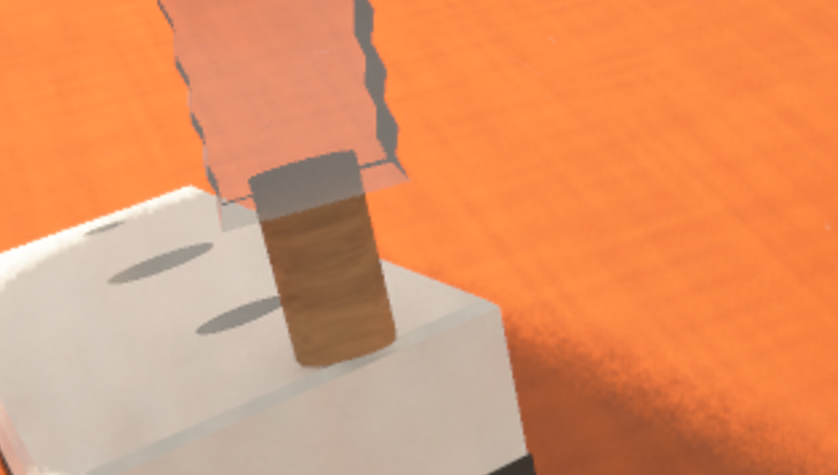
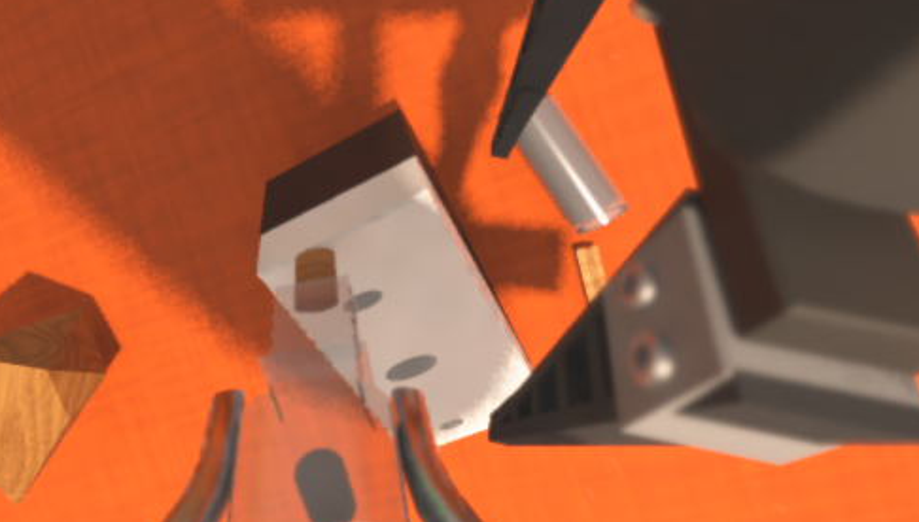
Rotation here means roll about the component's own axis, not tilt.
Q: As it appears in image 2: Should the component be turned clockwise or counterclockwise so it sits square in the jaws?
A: clockwise
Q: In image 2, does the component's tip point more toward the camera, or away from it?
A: away
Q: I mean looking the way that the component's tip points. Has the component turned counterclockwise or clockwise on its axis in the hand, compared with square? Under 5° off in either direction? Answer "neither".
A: counterclockwise
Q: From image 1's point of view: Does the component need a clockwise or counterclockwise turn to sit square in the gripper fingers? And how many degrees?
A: 11° clockwise
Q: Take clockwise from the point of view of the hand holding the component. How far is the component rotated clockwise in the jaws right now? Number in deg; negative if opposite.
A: -11
